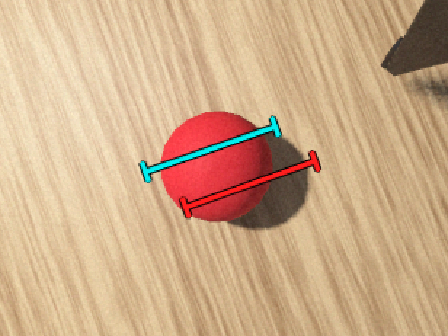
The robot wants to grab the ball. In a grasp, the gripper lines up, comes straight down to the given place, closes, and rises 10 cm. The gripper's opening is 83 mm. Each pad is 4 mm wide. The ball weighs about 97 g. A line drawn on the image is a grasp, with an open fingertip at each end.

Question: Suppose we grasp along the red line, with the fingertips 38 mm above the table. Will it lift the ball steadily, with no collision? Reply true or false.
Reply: false
